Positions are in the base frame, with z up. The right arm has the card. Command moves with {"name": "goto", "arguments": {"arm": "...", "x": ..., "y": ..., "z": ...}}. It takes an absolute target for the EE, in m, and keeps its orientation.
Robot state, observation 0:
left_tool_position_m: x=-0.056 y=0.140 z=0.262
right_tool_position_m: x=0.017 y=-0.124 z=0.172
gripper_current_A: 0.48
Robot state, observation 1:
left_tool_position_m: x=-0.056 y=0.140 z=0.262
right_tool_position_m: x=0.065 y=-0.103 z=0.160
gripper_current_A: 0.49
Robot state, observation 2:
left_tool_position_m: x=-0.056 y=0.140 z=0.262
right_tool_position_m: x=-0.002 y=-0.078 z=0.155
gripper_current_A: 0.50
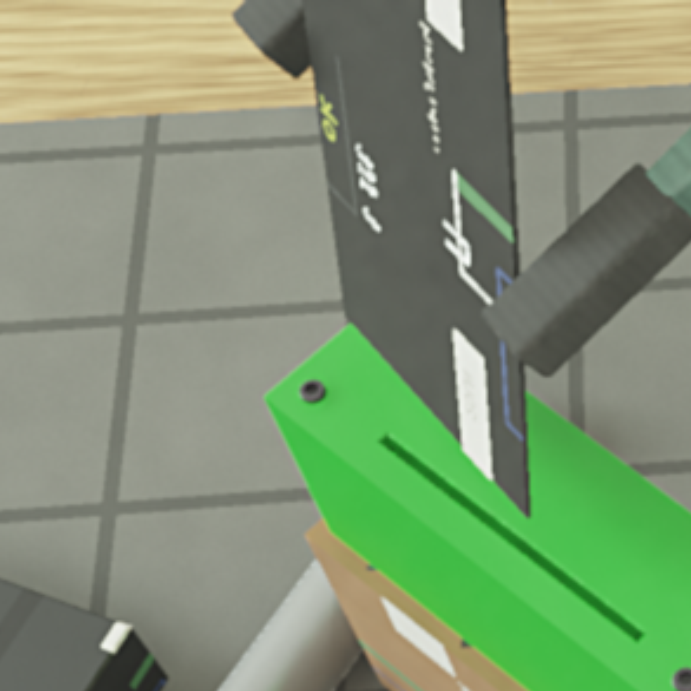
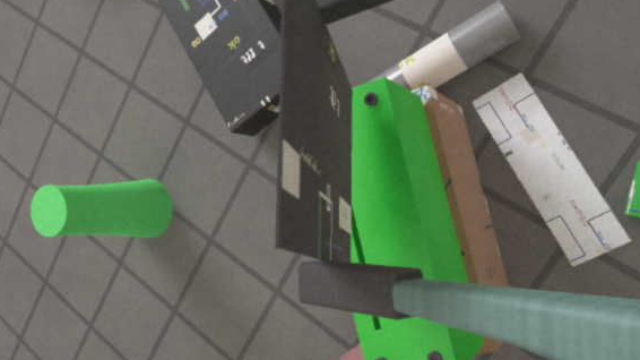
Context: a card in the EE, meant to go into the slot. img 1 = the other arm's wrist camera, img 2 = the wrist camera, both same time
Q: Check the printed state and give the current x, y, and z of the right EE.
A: x=-0.002 y=-0.078 z=0.155
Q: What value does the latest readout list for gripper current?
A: 0.50 A
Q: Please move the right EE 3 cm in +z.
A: {"name": "goto", "arguments": {"arm": "right", "x": -0.002, "y": -0.078, "z": 0.185}}
